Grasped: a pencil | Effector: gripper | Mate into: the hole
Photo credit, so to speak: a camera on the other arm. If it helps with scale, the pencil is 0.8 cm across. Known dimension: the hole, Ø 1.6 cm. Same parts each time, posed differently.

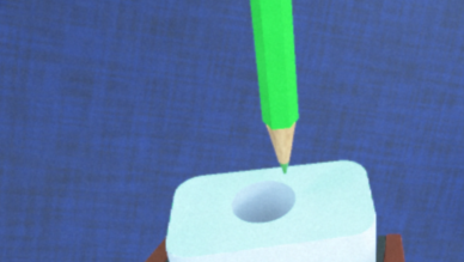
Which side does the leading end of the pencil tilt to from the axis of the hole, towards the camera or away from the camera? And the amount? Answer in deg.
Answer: 5° away
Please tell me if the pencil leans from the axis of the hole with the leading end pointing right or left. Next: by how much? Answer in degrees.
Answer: 1° left
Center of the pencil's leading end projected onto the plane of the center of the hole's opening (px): [287, 202]
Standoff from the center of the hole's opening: 9.4 mm

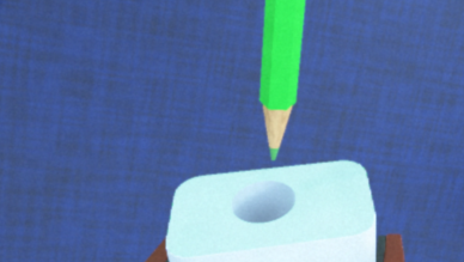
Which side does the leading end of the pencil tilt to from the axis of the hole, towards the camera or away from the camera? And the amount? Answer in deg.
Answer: 3° away
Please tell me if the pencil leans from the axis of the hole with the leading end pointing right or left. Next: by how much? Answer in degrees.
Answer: 8° left
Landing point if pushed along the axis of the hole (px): [278, 202]
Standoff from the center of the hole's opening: 13.9 mm

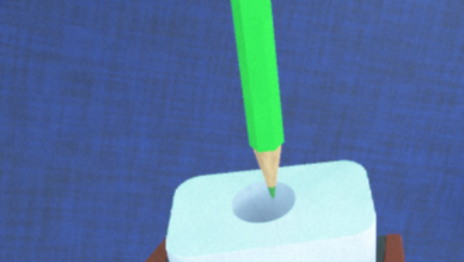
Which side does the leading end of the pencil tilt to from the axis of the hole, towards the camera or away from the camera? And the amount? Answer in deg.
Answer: 0°
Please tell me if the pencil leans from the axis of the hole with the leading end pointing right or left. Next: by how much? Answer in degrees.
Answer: 0°
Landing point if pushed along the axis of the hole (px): [273, 198]
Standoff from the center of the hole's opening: 0.5 mm

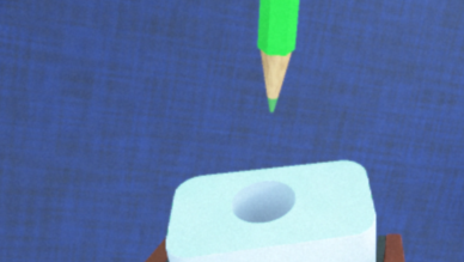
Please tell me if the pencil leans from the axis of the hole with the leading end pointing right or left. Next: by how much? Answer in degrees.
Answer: 8° left
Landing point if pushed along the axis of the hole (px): [280, 196]
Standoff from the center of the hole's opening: 26.3 mm
